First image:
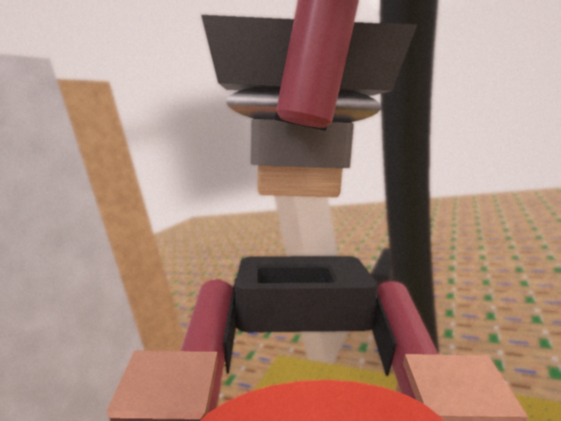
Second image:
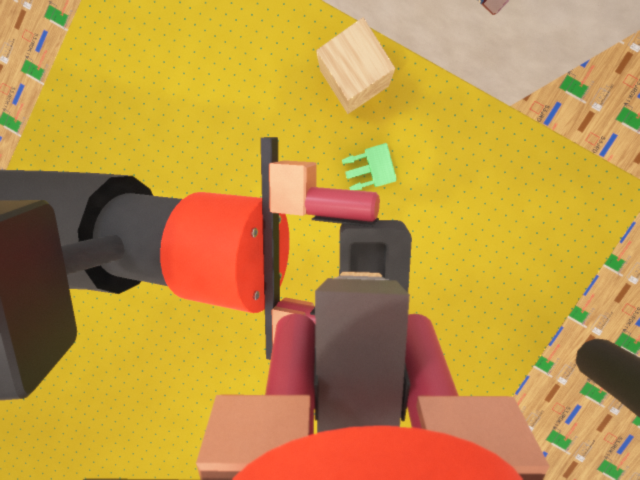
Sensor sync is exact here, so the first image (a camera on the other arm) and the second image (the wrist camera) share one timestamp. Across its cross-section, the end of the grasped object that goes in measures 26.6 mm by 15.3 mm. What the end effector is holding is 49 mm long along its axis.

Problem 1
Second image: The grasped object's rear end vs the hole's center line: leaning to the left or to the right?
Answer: left

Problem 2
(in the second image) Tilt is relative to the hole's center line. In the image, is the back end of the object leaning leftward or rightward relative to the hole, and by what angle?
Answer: Leftward, 3°

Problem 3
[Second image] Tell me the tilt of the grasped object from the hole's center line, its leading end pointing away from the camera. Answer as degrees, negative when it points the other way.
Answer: -2

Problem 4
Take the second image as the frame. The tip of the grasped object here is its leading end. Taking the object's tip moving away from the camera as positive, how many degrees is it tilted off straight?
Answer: -2°

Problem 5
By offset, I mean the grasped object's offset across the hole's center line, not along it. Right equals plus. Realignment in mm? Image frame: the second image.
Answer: 4.8 mm

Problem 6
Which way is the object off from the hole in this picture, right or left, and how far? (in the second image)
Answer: Left, 4.8 mm
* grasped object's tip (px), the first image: [297, 192]
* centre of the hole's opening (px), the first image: [294, 272]
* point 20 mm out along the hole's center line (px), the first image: [295, 219]
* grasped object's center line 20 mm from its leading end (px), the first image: [300, 130]
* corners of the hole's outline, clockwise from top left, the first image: [257, 265], [327, 264], [335, 281], [256, 282]
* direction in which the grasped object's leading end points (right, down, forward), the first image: [-0.04, 0.97, 0.25]
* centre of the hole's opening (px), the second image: [367, 272]
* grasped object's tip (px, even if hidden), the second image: [360, 302]
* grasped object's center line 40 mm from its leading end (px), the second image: [359, 368]
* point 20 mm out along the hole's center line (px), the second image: [370, 290]
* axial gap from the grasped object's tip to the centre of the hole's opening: 30.7 mm
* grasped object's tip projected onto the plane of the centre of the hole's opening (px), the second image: [357, 272]
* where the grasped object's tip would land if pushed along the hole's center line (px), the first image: [296, 278]
